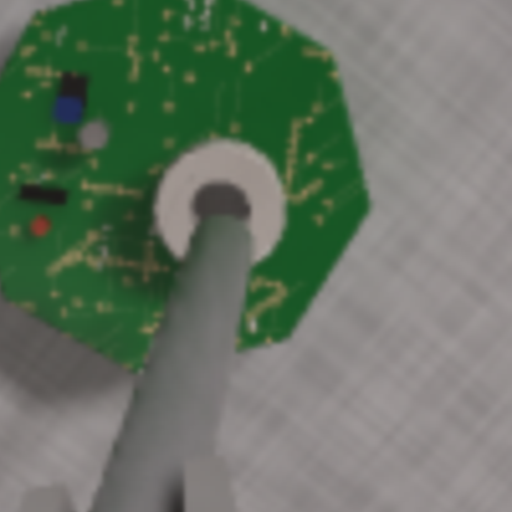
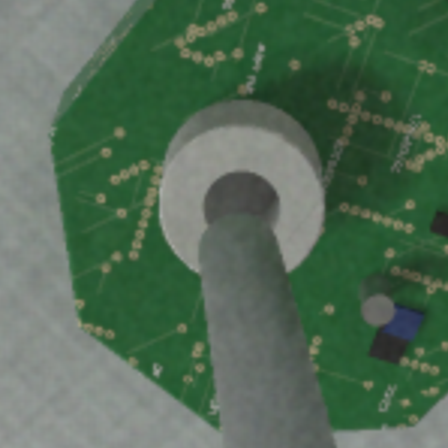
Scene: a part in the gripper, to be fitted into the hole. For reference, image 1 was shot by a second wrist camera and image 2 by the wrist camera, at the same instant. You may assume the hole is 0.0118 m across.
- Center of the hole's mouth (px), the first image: [220, 210]
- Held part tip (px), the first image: [221, 244]
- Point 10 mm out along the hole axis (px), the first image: [219, 220]
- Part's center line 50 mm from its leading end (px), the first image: [193, 346]
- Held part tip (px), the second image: [238, 253]
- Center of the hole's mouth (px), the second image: [242, 208]
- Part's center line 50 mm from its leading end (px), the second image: [269, 402]
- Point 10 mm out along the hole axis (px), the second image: [241, 233]
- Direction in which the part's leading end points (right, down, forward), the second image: [-0.11, -0.50, 0.86]
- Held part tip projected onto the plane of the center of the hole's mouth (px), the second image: [240, 194]
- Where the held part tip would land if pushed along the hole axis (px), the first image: [223, 221]
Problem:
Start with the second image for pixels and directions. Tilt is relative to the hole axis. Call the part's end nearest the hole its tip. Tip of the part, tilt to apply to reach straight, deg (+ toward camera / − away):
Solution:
4.1°
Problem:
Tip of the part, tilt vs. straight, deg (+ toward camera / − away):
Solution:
-4.1°
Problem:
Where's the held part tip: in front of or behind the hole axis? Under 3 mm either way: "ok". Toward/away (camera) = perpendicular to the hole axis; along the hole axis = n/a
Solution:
ok
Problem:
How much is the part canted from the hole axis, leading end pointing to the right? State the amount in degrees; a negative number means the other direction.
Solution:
-4.3
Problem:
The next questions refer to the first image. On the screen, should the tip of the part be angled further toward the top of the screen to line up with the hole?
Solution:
No
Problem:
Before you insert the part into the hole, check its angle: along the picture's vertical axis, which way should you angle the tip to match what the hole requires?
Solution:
Down
